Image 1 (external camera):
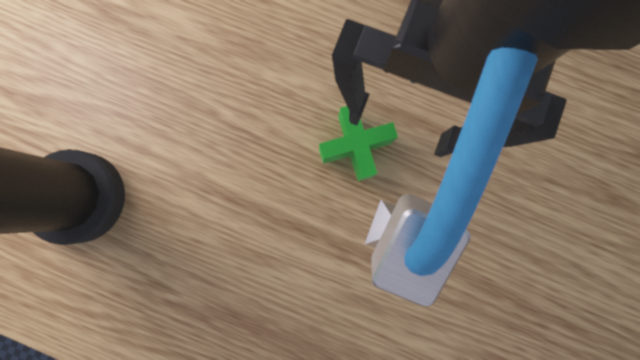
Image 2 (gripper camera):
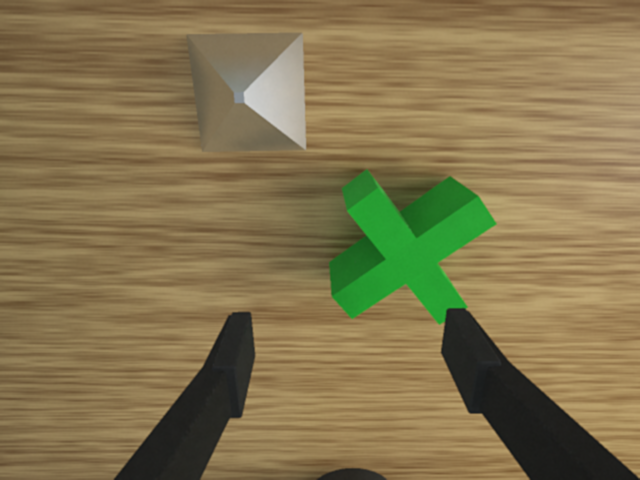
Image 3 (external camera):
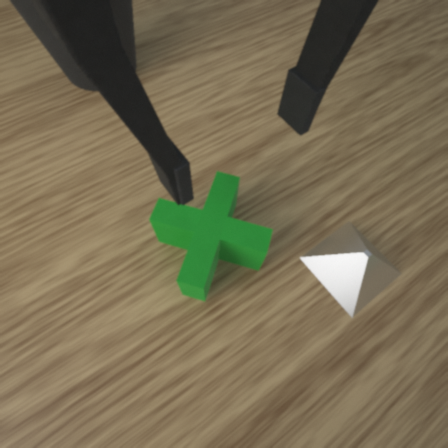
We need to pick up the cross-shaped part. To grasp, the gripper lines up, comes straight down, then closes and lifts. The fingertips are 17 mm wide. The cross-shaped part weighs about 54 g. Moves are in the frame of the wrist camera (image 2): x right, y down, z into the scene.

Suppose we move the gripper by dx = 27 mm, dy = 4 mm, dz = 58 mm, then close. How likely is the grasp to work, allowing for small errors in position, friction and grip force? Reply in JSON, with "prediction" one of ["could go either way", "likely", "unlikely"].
{"prediction": "unlikely"}

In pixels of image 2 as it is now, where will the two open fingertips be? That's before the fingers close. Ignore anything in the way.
[327, 314] and [459, 311]

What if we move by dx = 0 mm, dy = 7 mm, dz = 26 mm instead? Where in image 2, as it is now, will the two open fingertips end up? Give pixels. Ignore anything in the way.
[264, 335] and [422, 332]

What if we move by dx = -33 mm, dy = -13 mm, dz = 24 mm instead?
[184, 289] and [344, 286]

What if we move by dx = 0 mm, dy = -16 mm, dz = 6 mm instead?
[256, 286] and [438, 283]

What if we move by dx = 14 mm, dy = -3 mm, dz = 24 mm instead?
[296, 312] and [456, 309]
